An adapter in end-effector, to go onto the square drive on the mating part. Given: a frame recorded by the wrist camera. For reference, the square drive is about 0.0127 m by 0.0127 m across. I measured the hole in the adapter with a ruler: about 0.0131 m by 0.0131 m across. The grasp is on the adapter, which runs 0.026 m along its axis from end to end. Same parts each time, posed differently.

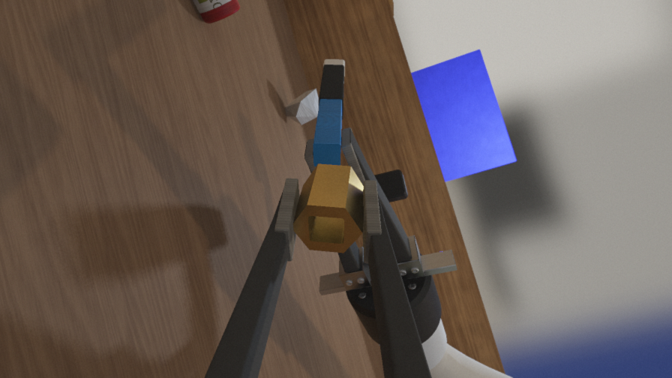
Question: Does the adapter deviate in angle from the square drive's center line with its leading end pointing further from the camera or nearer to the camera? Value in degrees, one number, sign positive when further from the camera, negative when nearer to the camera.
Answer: +0.1
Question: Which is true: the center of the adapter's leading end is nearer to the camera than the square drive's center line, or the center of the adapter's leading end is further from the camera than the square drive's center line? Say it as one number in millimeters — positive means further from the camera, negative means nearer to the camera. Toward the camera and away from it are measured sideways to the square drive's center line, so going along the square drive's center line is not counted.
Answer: +2.4
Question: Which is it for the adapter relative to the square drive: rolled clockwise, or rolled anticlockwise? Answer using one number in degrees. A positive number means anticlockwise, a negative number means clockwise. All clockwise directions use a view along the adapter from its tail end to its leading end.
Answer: 0.0
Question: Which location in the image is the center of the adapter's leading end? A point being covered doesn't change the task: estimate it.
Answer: [334, 187]
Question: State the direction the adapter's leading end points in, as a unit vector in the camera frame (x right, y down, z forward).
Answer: [0.11, -0.61, 0.78]

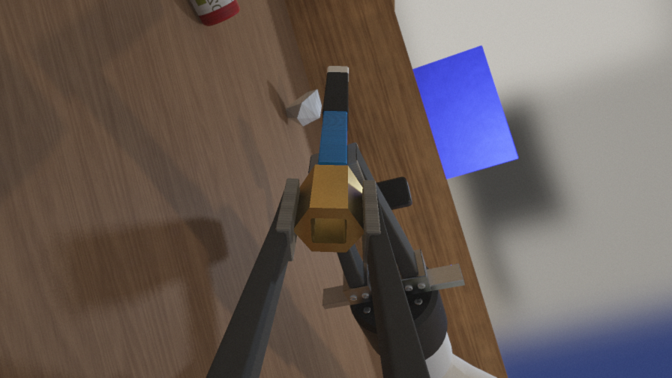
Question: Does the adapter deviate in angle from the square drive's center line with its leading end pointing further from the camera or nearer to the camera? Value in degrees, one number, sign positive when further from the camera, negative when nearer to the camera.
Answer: 0.0
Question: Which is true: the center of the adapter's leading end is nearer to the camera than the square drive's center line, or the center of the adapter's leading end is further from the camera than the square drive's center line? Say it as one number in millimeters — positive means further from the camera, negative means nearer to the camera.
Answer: 0.0
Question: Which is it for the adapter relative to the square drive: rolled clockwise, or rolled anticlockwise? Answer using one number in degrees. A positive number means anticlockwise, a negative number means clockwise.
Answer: 0.0
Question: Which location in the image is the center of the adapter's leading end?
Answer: [331, 186]
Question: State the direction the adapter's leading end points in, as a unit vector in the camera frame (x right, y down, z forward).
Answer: [0.03, -0.63, 0.77]

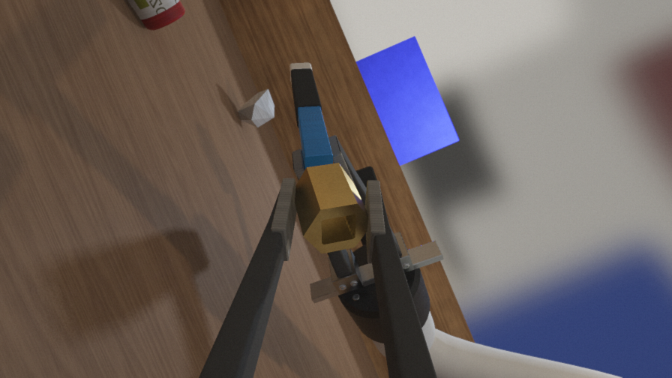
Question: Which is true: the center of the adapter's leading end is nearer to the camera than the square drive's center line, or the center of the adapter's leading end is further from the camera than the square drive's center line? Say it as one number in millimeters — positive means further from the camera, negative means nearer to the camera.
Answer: 0.0
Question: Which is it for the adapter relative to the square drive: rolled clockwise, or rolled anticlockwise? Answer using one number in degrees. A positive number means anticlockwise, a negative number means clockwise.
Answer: 0.0
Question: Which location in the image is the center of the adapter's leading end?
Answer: [323, 186]
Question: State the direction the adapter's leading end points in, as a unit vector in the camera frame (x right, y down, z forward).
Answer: [-0.25, -0.62, 0.75]

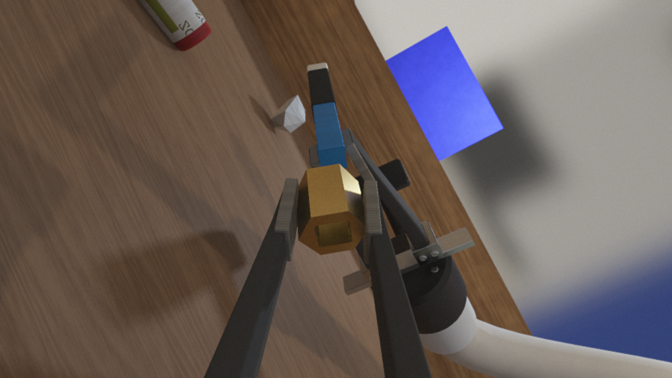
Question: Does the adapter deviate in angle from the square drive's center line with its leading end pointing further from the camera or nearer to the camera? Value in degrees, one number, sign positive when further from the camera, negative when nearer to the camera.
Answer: -6.0
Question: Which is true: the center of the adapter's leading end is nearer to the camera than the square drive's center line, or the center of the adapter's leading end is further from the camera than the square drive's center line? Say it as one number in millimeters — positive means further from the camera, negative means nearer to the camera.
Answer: -1.2
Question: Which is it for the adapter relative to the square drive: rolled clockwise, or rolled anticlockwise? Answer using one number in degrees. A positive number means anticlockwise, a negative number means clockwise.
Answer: +0.1
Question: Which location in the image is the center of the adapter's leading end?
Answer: [326, 186]
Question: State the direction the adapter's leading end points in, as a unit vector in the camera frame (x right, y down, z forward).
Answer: [-0.12, -0.69, 0.71]

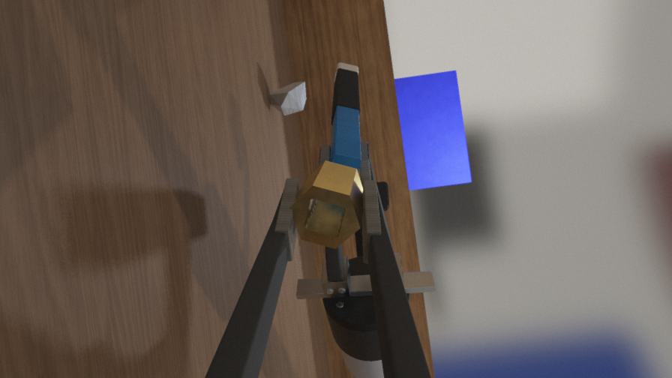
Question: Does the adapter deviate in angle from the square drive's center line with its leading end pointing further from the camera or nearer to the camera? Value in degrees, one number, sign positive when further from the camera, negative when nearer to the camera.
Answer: +14.6
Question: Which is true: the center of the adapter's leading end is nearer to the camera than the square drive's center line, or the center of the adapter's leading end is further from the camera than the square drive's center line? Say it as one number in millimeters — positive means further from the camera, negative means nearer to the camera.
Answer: +0.9
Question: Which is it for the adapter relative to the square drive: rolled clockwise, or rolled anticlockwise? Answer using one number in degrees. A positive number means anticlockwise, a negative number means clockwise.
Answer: +1.1
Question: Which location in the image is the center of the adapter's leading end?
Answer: [335, 188]
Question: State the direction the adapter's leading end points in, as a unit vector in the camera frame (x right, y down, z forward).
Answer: [0.15, -0.41, 0.90]

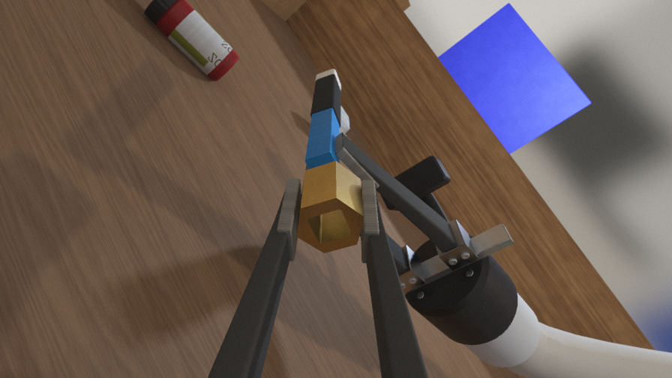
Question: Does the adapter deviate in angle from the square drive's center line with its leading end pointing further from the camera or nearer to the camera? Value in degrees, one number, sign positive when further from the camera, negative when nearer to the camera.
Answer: +2.7
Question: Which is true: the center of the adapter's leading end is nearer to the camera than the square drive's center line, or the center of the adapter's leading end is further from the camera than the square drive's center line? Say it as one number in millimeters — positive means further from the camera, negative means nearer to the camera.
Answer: +0.2
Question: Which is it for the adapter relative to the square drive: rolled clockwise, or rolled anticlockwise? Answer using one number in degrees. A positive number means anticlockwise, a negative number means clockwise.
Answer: 0.0
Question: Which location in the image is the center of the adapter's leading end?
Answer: [330, 187]
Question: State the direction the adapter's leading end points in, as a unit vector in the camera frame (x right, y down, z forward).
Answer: [-0.01, -0.56, 0.83]

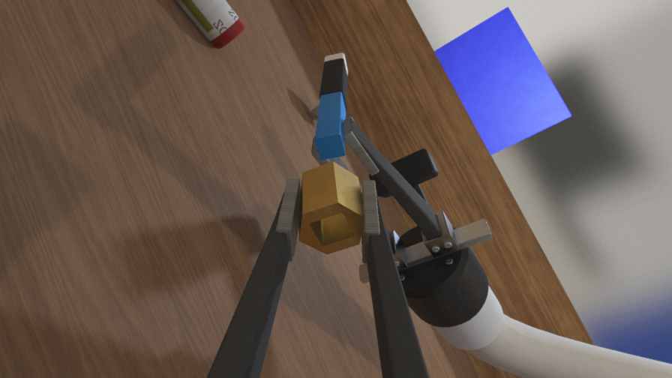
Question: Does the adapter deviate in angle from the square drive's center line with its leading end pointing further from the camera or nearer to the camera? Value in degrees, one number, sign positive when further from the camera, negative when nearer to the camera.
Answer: +1.8
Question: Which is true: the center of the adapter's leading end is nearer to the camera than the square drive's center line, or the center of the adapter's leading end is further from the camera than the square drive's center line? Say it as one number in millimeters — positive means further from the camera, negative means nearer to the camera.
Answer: +1.8
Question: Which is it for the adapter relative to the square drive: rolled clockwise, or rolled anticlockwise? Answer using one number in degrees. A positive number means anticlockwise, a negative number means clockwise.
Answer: +8.1
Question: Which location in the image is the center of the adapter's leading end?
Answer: [328, 187]
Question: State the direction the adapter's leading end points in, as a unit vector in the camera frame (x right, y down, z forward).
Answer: [-0.07, -0.61, 0.79]

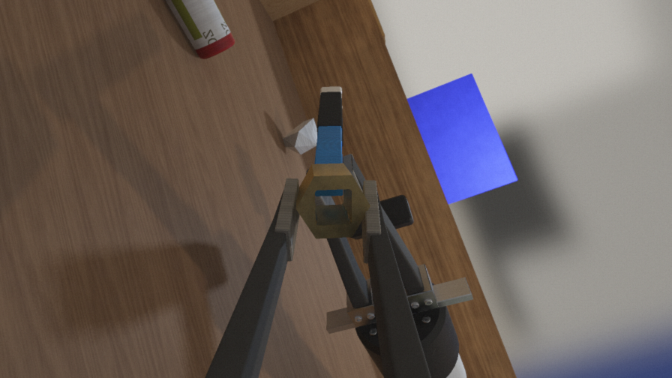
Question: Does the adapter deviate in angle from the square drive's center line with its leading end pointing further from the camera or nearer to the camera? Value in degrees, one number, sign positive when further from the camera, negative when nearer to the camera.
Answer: +20.7
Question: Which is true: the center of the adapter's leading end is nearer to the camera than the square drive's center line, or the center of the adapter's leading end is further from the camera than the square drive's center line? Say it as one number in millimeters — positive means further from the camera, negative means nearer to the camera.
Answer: 0.0
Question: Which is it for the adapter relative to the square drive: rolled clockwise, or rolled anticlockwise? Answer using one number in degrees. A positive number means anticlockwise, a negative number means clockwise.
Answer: -1.9
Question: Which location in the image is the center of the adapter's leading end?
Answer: [328, 190]
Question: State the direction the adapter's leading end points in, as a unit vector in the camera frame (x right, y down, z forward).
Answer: [-0.10, -0.23, 0.97]
